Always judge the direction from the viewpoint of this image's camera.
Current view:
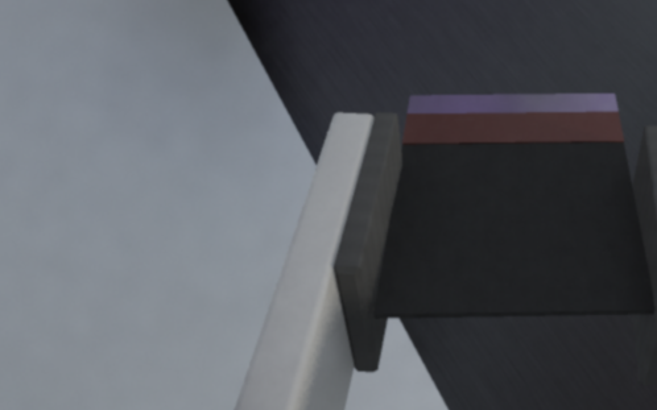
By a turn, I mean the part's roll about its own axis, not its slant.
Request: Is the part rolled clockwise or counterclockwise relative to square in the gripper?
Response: counterclockwise
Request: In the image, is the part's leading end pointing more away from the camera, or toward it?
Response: away
